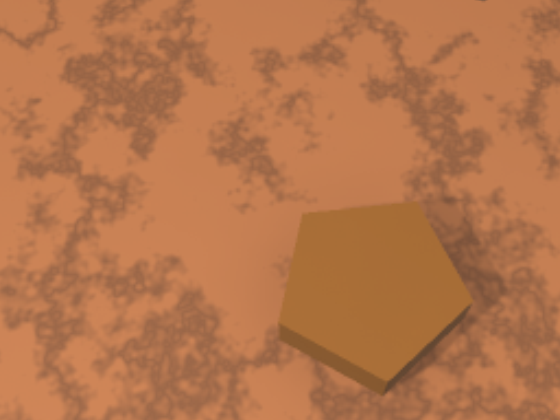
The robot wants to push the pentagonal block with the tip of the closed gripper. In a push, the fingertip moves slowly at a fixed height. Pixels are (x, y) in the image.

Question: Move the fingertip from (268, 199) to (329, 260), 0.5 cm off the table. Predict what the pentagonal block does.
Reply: It slides along with almost no turn.
